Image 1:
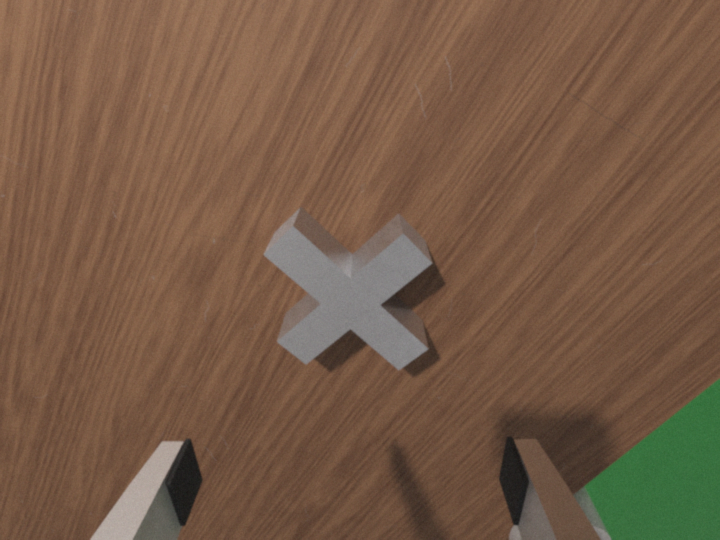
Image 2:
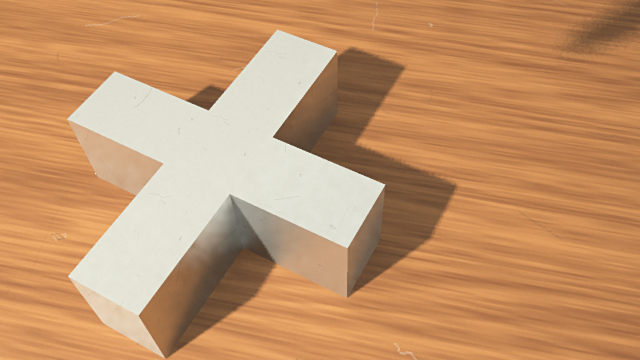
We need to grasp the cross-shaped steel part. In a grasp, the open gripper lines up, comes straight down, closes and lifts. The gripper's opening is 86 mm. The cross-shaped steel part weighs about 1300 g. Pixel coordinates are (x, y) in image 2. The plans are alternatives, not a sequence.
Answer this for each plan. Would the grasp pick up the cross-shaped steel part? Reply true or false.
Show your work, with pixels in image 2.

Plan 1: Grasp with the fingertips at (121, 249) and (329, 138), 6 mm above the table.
Way in: a finger hits the cross-shaped steel part at (317, 73).
Answer: false

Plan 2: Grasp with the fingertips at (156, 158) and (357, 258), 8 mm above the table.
Way in: a finger hits the cross-shaped steel part at (349, 240).
Answer: false
